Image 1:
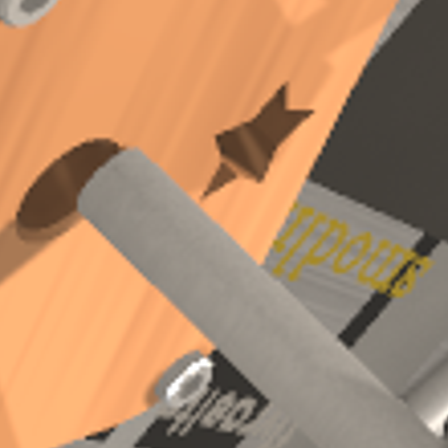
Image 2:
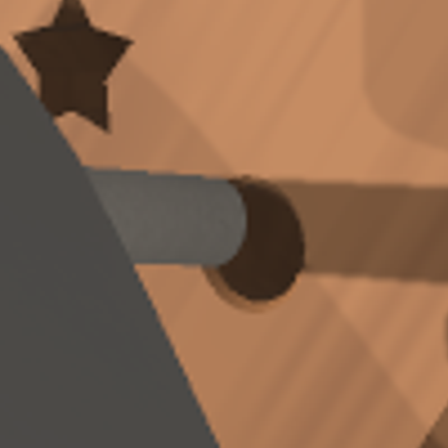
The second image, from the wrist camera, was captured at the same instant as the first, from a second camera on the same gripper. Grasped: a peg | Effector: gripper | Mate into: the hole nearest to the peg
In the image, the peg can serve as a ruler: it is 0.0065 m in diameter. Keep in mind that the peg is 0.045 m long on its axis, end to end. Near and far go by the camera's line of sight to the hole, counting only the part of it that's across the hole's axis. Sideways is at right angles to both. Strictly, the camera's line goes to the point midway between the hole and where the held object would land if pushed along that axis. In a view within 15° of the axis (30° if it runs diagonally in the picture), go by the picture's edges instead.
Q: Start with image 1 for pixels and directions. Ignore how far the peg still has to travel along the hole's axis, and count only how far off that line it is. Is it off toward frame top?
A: Yes
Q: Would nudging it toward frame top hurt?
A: Yes
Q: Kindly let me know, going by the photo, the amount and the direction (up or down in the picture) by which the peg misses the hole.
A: Up, 2.6 mm
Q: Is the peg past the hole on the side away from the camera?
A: Yes
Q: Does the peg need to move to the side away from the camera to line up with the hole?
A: No
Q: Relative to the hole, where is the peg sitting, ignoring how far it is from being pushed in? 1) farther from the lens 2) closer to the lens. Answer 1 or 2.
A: 1
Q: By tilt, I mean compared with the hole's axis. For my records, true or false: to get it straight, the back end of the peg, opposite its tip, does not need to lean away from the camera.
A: True
